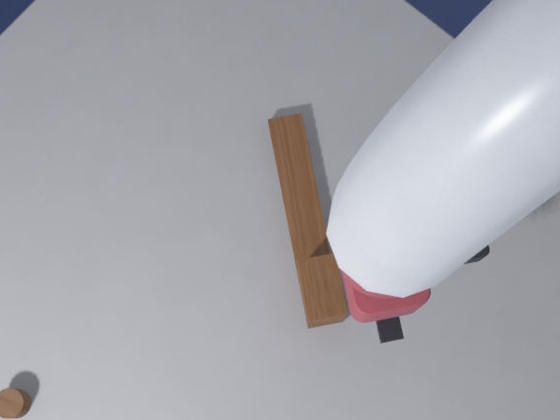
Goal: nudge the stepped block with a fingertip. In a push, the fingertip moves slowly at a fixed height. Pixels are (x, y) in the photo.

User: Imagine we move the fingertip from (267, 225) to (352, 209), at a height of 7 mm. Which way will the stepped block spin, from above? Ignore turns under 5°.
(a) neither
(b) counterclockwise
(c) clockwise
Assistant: c
